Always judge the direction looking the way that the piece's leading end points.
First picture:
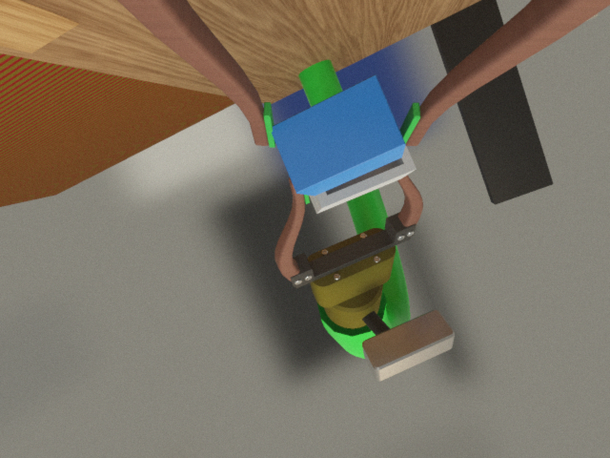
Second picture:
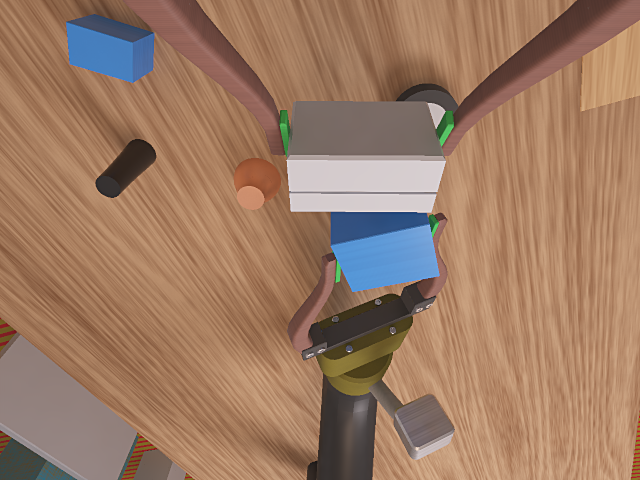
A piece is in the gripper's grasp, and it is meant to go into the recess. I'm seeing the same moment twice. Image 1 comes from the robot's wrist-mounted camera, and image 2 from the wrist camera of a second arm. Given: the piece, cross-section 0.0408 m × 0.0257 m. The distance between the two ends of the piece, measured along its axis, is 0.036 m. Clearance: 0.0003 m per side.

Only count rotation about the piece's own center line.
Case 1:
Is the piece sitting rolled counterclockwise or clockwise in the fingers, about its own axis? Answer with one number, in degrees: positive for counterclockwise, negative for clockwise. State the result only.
23.3

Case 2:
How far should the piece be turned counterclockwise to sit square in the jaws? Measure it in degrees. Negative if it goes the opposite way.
-23.3

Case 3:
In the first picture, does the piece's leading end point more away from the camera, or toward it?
away
